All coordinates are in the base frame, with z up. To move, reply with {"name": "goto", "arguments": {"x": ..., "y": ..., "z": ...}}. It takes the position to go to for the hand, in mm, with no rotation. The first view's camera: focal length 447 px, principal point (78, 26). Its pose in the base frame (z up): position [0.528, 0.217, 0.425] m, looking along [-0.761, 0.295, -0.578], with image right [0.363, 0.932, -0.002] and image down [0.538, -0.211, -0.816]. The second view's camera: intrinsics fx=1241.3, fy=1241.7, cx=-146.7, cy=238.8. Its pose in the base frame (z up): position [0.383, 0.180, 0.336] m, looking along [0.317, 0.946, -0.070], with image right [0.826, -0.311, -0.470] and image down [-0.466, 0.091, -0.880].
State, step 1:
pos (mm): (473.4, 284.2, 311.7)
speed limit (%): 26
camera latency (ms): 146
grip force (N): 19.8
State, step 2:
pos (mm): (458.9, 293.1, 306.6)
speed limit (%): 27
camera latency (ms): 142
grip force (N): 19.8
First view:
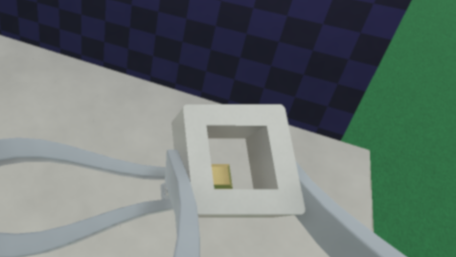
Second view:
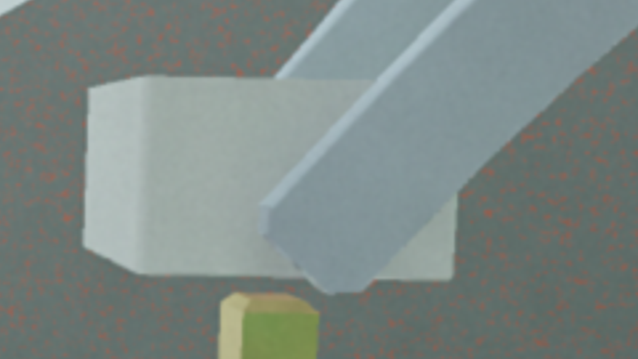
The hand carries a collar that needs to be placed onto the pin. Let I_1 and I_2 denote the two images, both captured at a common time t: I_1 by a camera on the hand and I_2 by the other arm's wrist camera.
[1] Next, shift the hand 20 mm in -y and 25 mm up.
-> {"name": "goto", "arguments": {"x": 458.9, "y": 273.1, "z": 331.6}}

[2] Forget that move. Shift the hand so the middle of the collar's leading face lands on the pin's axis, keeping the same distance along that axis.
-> {"name": "goto", "arguments": {"x": 460.9, "y": 292.4, "z": 305.4}}
